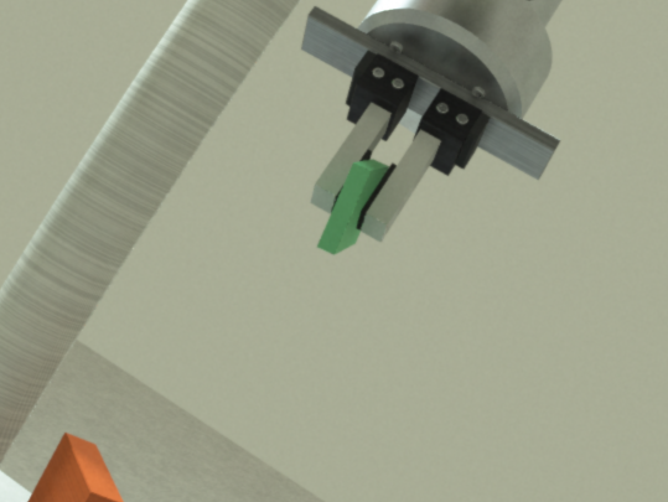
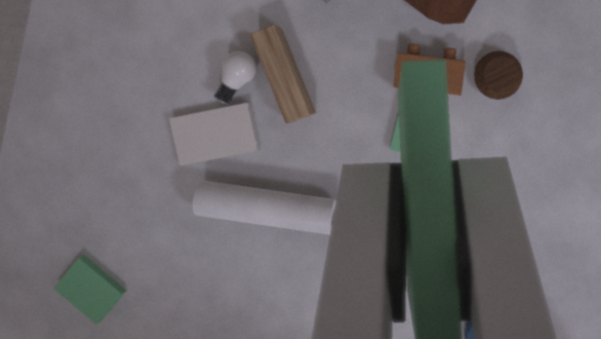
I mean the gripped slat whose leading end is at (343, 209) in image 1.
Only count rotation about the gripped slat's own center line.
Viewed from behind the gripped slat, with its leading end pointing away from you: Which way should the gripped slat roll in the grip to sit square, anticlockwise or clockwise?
Anticlockwise
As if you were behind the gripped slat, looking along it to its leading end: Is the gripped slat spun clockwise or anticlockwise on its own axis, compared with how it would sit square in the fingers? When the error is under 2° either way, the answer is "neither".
Clockwise
